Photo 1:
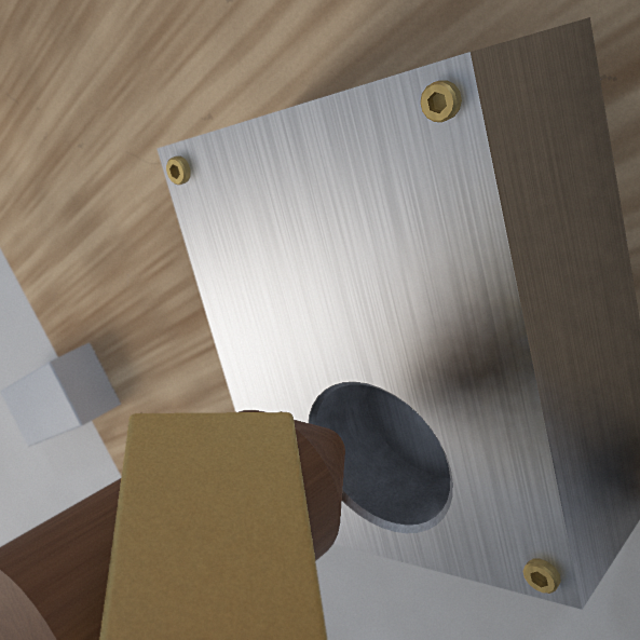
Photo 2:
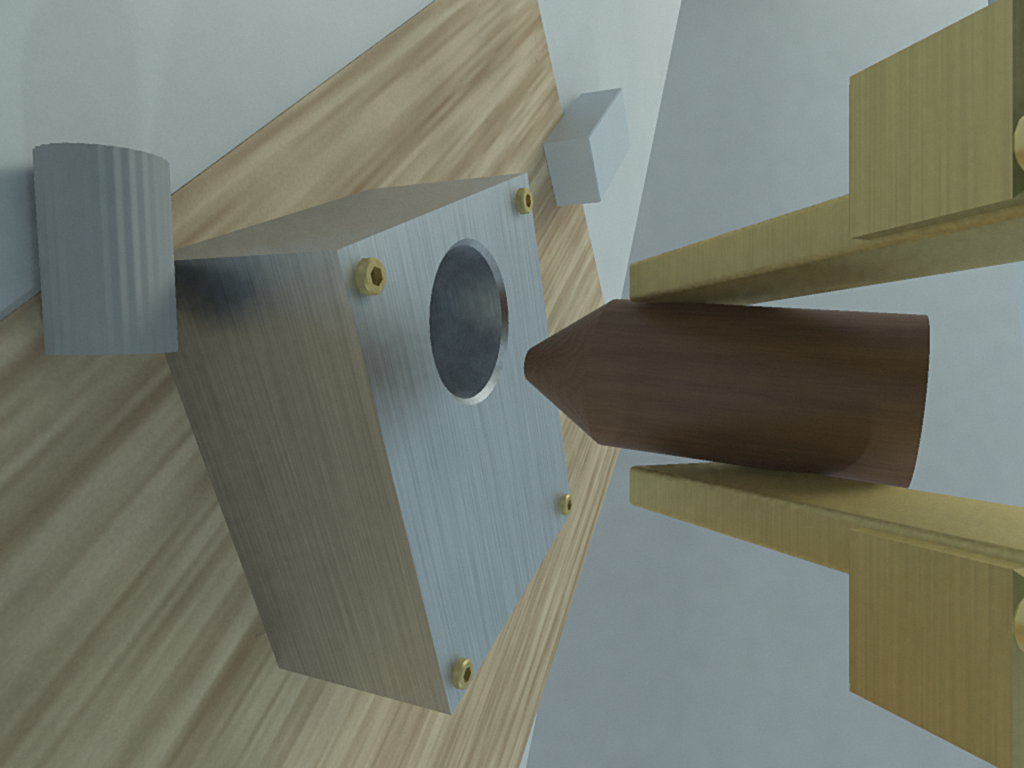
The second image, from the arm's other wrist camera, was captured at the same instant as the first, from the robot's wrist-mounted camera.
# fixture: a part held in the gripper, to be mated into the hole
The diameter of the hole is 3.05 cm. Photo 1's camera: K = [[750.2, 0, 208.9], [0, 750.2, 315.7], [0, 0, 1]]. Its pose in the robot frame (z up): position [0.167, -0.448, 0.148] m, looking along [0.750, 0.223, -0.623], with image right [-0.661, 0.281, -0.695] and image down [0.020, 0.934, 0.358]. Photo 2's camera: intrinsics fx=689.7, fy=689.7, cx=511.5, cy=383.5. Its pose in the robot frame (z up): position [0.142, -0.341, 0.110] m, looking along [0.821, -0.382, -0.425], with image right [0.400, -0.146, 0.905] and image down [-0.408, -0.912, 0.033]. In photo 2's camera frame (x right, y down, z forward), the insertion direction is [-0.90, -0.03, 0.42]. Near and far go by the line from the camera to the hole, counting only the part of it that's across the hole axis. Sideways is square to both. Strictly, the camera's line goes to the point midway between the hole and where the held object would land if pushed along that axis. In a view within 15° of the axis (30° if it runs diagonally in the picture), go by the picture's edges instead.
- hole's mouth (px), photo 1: x=375, y=458
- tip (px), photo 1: x=329, y=445
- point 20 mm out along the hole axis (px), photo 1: x=312, y=511
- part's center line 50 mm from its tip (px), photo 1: x=119, y=593
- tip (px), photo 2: x=530, y=364
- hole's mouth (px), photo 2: x=473, y=322
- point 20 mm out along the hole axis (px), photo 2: x=567, y=322
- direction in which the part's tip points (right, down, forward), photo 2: [-0.90, -0.10, 0.42]
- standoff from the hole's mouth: 11.2 mm
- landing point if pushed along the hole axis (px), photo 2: x=480, y=363
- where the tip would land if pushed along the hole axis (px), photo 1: x=364, y=417
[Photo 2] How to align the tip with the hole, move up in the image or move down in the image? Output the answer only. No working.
up
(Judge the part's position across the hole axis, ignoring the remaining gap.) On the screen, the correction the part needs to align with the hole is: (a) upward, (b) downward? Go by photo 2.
(a) upward
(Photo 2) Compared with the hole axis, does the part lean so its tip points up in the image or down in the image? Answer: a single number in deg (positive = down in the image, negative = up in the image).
-4
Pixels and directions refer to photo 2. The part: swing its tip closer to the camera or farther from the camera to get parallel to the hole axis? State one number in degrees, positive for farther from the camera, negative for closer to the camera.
0
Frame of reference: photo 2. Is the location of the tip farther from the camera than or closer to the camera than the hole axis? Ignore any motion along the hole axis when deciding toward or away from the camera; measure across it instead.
farther
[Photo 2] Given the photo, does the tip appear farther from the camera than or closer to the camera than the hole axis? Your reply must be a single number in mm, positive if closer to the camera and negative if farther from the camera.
-3.1
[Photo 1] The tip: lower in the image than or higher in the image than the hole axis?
higher
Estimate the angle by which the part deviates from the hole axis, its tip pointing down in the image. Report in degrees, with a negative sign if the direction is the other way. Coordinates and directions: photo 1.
2
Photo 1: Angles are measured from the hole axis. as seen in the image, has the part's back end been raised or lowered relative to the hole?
it's been raised.
